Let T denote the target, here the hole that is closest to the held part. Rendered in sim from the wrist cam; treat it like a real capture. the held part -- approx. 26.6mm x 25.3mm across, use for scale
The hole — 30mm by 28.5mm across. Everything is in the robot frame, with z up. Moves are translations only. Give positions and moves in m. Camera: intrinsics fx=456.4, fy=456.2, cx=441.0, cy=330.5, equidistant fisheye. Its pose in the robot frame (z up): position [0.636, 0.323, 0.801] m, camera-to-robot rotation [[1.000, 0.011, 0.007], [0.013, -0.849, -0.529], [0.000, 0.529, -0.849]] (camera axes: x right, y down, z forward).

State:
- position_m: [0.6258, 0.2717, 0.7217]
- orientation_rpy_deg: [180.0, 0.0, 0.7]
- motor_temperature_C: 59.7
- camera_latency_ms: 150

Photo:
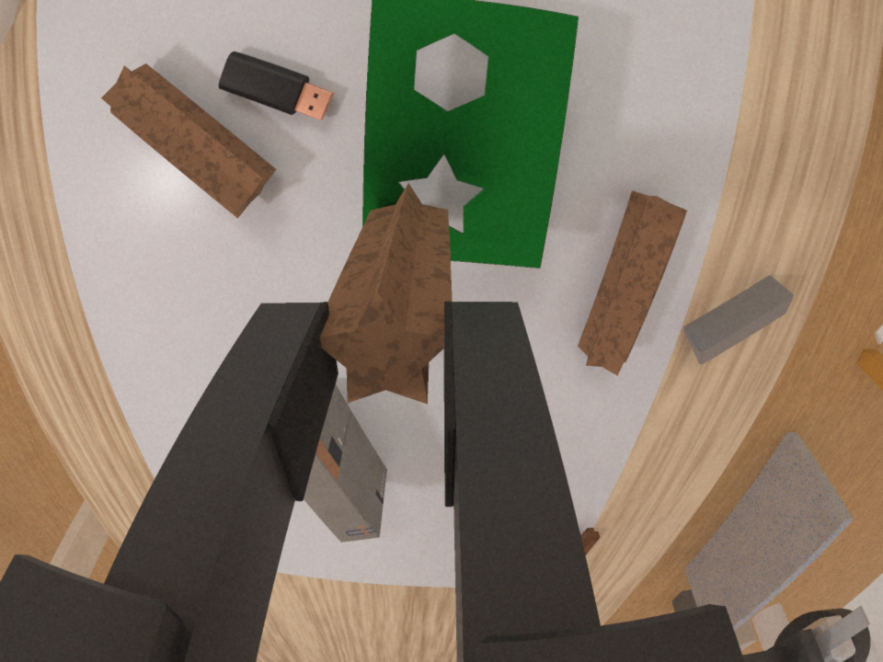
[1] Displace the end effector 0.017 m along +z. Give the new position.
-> [0.6258, 0.2717, 0.7387]

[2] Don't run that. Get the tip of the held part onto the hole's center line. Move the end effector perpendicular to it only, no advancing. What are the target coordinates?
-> [0.6364, 0.2790, 0.7217]
